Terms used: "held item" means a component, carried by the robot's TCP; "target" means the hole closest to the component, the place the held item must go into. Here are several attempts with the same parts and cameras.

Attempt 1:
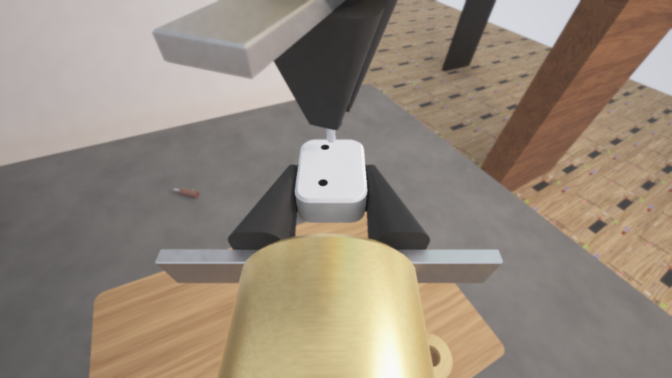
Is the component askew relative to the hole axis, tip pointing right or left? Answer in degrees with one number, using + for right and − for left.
2
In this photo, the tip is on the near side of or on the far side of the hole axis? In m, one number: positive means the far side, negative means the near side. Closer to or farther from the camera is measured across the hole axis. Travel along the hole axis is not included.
-0.0018
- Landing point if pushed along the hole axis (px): (331, 149)
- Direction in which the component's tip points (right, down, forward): [0.04, 0.69, 0.72]

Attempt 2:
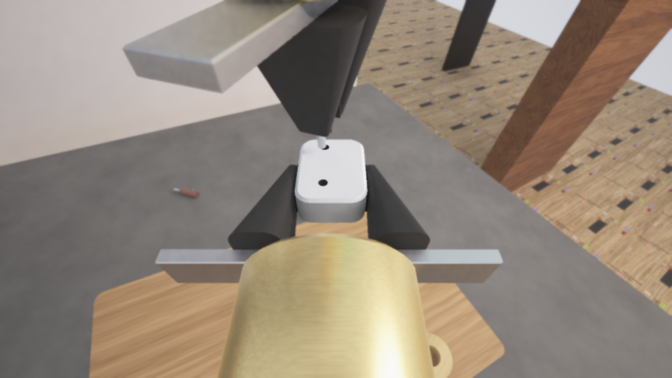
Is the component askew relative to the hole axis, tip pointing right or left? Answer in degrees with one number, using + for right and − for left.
0
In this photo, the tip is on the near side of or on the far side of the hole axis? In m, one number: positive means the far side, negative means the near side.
-0.0038
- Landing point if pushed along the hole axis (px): (322, 152)
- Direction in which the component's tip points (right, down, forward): [0.00, 0.68, 0.73]

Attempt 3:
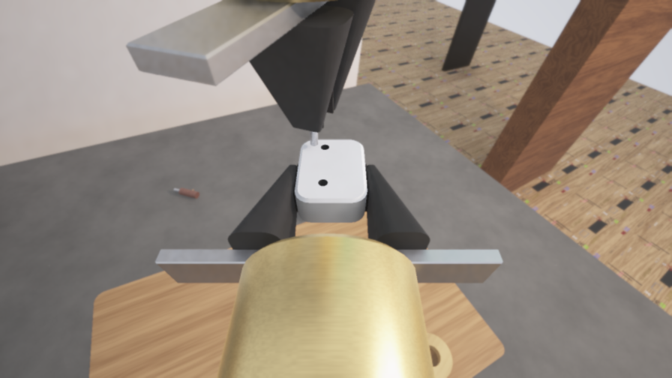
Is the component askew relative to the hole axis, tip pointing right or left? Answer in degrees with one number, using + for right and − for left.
-1
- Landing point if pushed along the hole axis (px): (314, 147)
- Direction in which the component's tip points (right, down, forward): [-0.01, 0.75, 0.66]

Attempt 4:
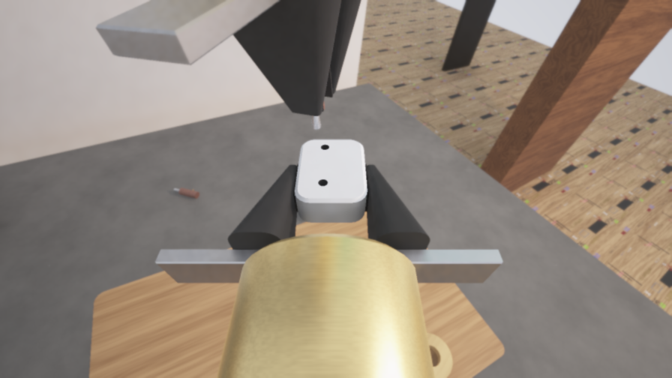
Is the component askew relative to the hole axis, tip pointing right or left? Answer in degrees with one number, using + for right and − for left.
4
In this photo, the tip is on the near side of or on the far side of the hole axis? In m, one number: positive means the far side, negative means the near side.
0.0042
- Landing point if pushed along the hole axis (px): (317, 142)
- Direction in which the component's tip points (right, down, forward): [0.07, 0.65, 0.75]

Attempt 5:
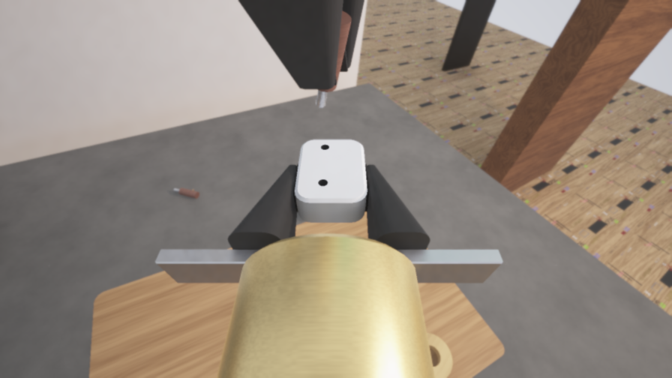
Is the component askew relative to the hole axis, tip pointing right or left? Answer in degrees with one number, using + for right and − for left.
-11
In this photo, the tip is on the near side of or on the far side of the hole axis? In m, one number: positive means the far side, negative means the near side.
-0.0029
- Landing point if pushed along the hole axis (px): (322, 150)
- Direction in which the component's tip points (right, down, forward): [-0.20, 0.56, 0.80]
